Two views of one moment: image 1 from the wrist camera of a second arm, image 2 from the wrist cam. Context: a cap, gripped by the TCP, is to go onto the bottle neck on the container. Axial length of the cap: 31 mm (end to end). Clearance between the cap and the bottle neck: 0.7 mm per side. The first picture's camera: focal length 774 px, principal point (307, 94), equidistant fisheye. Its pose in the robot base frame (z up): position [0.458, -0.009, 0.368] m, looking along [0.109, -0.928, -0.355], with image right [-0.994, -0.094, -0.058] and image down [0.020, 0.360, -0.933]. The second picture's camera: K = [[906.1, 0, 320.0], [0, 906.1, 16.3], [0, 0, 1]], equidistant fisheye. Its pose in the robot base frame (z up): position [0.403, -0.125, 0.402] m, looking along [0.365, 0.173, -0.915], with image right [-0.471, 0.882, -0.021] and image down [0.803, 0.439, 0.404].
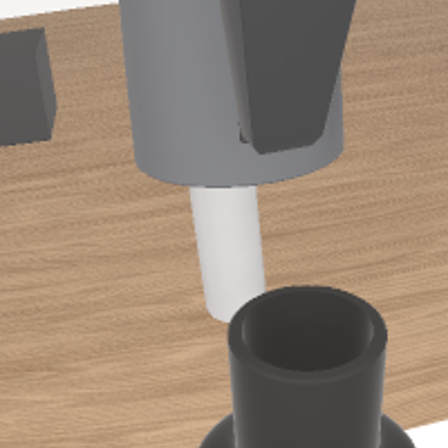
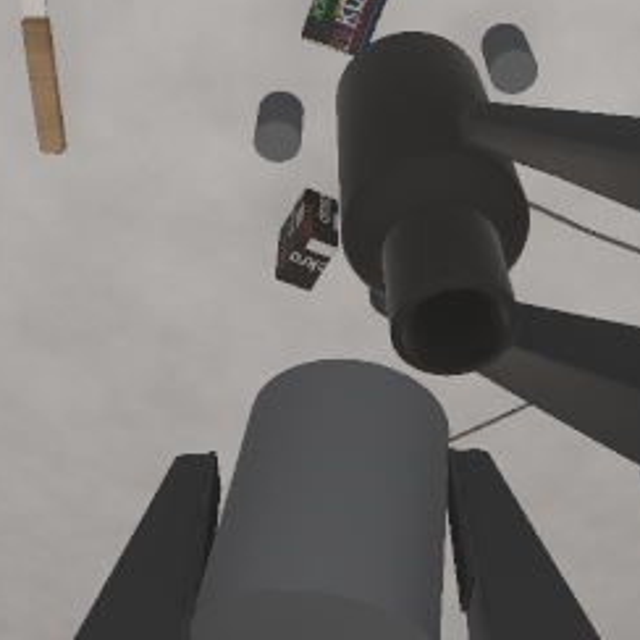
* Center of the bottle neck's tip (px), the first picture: (307, 328)
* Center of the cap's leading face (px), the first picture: (239, 151)
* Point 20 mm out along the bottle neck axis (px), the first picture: (307, 158)
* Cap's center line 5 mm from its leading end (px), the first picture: (236, 108)
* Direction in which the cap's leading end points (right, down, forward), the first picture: [0.05, 0.97, 0.24]
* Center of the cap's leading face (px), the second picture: (349, 429)
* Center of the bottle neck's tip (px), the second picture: (456, 330)
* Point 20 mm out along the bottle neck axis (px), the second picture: (477, 443)
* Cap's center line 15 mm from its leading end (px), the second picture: (333, 528)
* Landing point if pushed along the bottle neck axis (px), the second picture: (346, 345)
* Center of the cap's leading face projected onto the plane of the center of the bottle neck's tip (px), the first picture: (244, 265)
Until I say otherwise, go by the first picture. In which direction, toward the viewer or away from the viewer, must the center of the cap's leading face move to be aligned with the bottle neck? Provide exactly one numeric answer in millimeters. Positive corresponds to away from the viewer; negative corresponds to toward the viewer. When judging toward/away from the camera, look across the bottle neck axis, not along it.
-12.5
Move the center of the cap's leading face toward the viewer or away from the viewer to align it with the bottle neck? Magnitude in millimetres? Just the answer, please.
12.5 mm toward
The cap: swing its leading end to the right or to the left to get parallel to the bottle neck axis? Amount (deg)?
2.4° left
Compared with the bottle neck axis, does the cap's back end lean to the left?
Yes
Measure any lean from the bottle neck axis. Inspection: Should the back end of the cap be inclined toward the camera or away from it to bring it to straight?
The back end should be inclined 7.3° toward the camera.
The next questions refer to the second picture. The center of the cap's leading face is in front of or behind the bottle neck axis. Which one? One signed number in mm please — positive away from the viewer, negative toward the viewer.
0.4
